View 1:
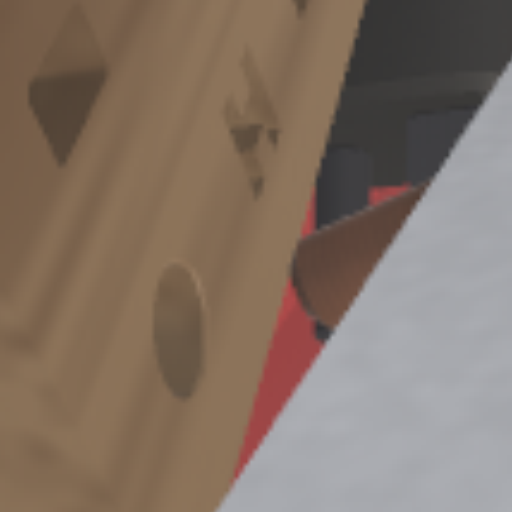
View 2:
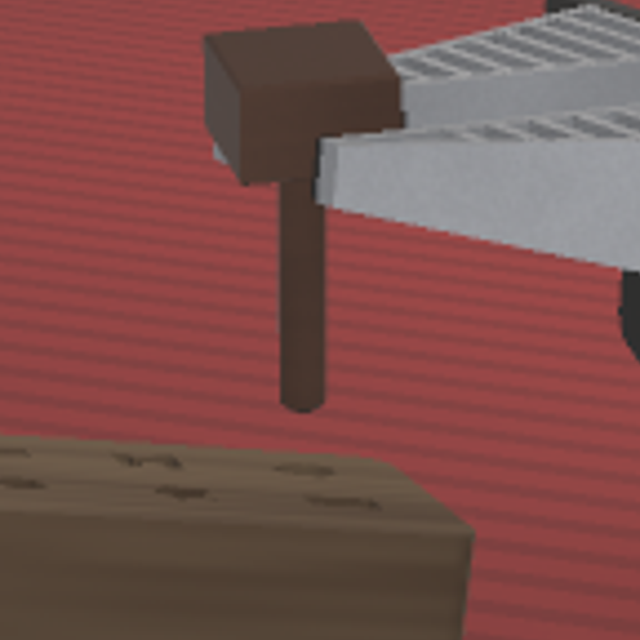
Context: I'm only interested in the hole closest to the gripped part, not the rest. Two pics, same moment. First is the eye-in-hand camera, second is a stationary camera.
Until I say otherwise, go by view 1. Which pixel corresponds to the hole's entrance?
[182, 328]
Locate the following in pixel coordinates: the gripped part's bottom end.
[305, 289]
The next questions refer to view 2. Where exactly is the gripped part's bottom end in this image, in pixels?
[303, 406]
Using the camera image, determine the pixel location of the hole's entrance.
[303, 469]
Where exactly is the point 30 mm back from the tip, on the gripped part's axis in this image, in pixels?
[302, 135]
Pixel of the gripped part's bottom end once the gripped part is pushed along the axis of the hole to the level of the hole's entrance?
[295, 470]
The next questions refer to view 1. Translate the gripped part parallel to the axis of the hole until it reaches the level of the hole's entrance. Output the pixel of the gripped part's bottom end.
[183, 303]
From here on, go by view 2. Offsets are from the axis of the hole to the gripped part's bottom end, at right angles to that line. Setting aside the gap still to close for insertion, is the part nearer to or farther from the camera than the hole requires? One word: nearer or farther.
nearer
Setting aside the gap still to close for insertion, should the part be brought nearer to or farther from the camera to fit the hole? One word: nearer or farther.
farther
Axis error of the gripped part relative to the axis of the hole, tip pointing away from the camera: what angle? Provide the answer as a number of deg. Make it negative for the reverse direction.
14
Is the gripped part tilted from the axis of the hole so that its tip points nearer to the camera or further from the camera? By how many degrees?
Further, 14°
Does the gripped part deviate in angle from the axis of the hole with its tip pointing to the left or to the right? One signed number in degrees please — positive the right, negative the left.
6
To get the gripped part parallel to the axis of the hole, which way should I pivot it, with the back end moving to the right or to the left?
Right
